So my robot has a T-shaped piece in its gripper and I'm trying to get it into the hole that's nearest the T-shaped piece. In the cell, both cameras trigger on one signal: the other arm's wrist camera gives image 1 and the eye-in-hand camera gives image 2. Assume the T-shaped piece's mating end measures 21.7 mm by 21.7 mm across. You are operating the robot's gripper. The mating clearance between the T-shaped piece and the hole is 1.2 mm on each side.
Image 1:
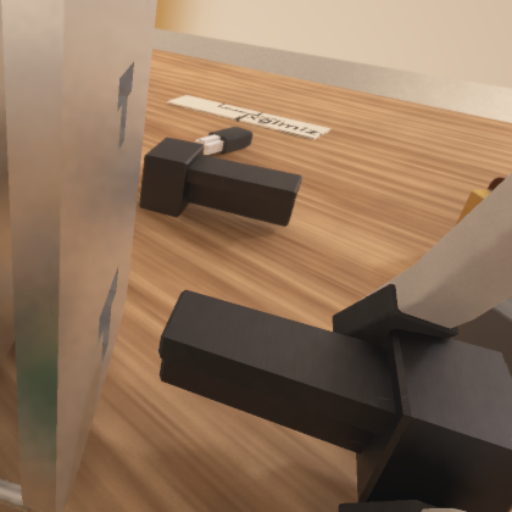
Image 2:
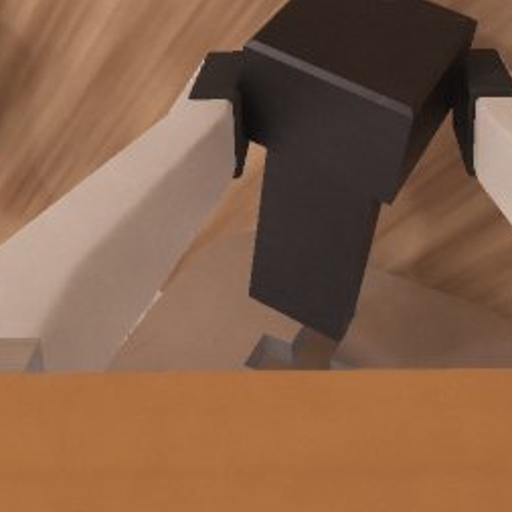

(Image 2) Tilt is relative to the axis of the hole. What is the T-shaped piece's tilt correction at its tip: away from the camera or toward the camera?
The tip needs 4.2° toward the camera.
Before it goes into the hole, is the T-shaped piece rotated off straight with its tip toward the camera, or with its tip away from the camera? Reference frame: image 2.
It's rotated with its tip away from the camera.
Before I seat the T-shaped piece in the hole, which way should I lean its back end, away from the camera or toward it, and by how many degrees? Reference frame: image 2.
Away from the camera, by 4.2 degrees.
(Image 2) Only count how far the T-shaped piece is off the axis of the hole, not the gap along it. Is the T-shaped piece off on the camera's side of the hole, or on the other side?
the other side
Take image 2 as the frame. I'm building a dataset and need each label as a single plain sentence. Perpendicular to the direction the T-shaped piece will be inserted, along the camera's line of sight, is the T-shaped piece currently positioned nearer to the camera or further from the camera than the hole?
It is positioned further from the camera.
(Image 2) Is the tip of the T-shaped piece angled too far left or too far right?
Too far left
